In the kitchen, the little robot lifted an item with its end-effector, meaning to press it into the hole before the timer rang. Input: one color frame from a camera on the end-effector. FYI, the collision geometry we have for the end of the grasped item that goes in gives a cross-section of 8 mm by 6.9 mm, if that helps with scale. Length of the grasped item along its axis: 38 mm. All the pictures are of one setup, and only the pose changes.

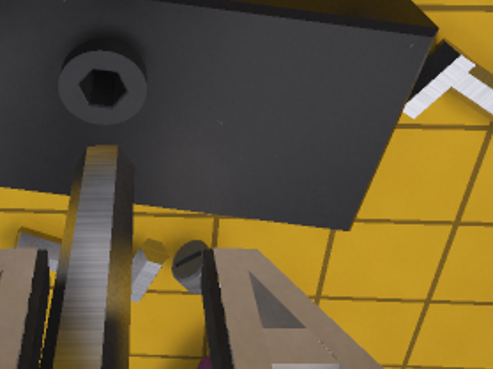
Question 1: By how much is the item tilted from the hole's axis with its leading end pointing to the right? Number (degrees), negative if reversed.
-1
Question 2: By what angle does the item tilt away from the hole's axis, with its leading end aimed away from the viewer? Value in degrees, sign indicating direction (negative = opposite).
2
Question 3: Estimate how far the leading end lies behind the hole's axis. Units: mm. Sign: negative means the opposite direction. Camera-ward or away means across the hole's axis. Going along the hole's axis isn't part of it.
-4.6
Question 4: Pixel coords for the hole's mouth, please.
[102, 89]
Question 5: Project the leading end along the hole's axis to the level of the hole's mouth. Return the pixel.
[116, 68]

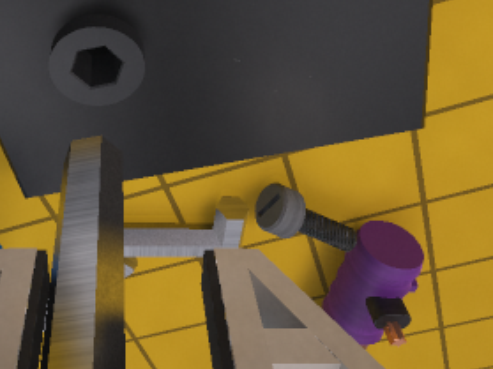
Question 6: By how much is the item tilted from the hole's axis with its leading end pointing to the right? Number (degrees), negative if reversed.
0
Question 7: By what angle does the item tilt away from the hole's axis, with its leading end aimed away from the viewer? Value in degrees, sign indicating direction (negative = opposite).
0
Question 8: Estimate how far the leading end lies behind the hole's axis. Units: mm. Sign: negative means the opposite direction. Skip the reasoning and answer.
0.1
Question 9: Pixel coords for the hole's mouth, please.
[97, 68]
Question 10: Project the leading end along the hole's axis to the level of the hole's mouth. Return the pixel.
[97, 68]

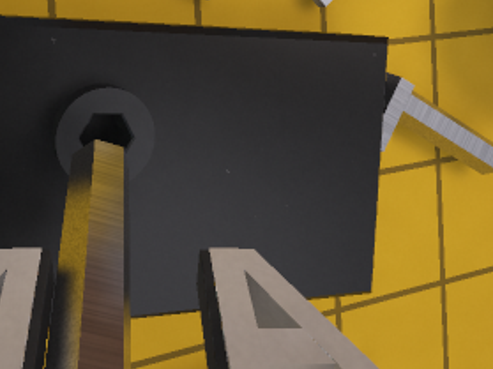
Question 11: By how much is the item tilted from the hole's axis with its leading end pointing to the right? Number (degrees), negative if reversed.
15
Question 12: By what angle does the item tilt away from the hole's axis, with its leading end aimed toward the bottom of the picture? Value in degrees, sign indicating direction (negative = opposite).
-25
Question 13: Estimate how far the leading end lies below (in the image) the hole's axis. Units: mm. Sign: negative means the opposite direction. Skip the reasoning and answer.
0.1
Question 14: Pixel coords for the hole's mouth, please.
[106, 138]
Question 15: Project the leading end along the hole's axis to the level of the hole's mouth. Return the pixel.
[84, 140]

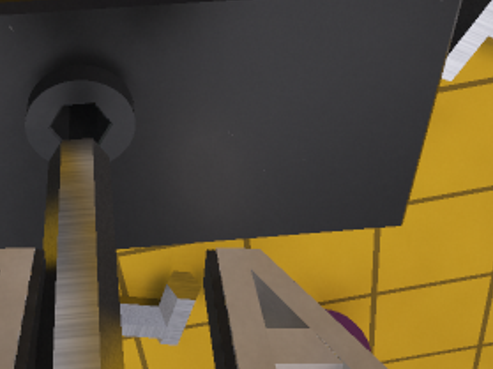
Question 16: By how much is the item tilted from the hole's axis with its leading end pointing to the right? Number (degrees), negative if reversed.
-1
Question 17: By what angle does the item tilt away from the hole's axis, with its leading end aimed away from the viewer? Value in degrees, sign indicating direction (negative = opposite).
-2
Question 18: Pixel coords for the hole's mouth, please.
[80, 126]
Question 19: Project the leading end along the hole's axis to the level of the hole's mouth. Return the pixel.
[79, 126]

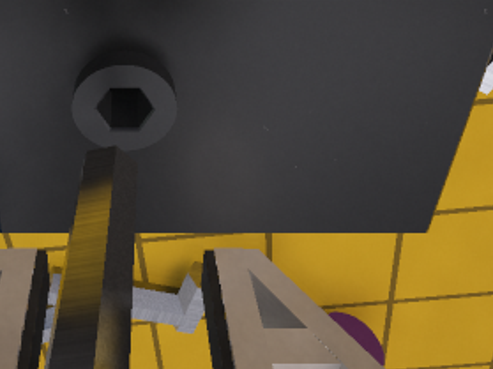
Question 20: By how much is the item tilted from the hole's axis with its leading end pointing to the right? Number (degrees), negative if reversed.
3
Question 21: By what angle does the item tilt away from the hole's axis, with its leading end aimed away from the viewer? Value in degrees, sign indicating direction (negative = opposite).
4
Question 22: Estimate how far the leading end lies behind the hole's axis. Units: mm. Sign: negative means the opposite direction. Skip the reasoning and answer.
1.7
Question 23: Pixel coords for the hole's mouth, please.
[124, 109]
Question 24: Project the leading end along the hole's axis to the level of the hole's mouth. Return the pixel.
[110, 118]

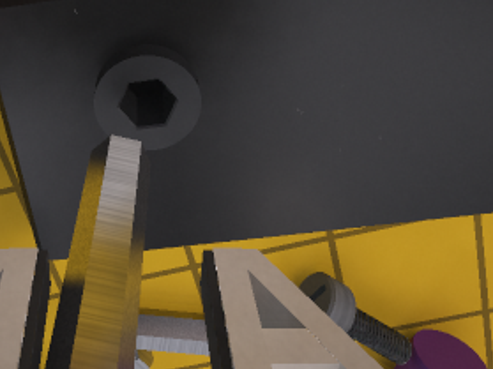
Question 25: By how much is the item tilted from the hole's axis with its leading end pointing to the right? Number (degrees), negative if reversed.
5
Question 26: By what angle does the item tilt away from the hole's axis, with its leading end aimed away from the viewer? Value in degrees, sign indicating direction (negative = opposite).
-10
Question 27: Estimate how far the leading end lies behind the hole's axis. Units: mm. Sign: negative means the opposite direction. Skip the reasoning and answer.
2.4
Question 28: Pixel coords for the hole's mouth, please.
[147, 104]
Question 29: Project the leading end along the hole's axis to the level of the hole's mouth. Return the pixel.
[123, 118]
